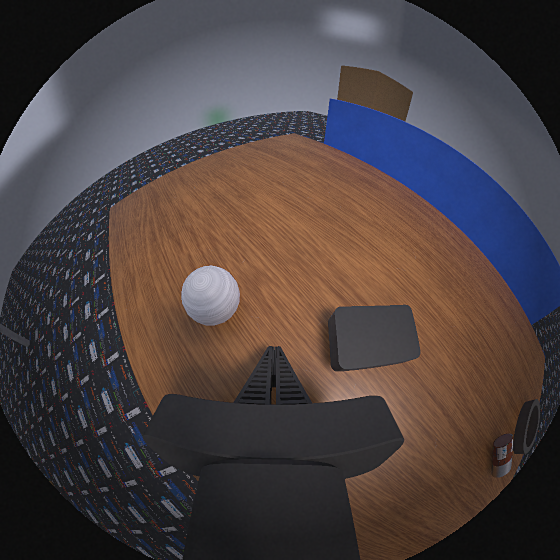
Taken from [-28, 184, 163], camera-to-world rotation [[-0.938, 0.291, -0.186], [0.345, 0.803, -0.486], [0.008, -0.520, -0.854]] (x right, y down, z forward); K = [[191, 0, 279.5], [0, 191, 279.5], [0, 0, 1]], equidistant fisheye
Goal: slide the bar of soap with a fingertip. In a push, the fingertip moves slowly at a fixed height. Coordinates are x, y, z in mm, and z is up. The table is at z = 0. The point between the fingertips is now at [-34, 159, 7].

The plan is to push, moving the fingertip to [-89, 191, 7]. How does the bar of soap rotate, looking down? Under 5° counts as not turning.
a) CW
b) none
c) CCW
c
